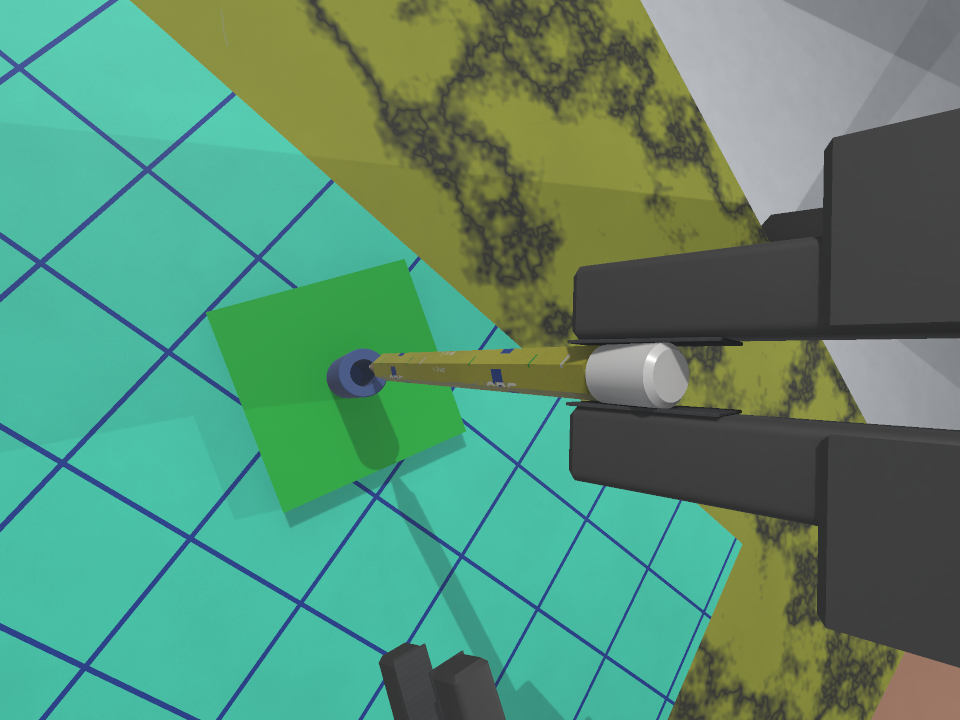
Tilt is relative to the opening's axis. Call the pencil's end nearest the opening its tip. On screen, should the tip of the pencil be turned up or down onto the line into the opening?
down

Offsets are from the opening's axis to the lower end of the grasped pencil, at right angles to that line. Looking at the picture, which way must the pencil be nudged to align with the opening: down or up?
Down

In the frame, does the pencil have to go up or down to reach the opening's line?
It has to go down in the frame.

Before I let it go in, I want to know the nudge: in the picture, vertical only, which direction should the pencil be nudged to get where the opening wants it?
Down

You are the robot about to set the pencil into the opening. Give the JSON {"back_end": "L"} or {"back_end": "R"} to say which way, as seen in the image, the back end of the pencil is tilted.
{"back_end": "R"}

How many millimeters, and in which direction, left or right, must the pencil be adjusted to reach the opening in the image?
1.8 mm, left
